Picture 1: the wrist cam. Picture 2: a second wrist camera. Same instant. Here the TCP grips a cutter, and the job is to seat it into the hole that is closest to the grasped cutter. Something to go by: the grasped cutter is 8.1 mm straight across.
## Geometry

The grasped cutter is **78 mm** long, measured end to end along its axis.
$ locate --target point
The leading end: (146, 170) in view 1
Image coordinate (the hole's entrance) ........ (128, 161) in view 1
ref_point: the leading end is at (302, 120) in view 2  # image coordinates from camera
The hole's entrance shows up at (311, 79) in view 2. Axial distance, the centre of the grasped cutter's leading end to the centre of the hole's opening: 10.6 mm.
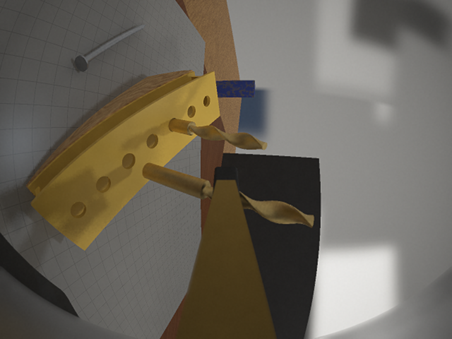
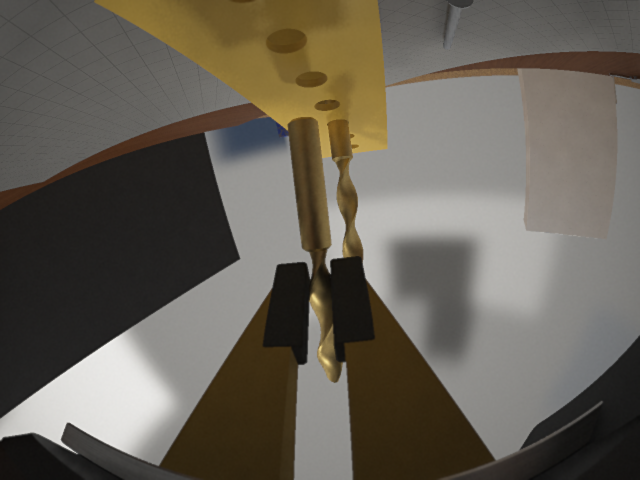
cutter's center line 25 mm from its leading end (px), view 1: (187, 184)
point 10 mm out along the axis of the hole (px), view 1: (139, 166)
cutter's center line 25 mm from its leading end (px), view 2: (312, 212)
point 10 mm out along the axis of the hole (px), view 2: (315, 111)
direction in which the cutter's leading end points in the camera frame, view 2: [-0.11, -0.98, -0.16]
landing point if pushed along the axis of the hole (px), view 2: (298, 87)
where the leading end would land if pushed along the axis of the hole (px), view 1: (135, 164)

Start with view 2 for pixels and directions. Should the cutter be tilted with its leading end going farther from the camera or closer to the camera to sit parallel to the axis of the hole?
farther

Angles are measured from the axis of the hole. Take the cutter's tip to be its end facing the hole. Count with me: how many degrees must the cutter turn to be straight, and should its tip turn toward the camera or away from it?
6 degrees, away from the camera.

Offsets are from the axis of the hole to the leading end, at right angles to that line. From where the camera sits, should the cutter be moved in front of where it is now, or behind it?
in front

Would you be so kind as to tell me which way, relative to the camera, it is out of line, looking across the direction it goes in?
Away from the camera

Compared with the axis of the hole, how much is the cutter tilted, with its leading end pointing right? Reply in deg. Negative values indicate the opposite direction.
0
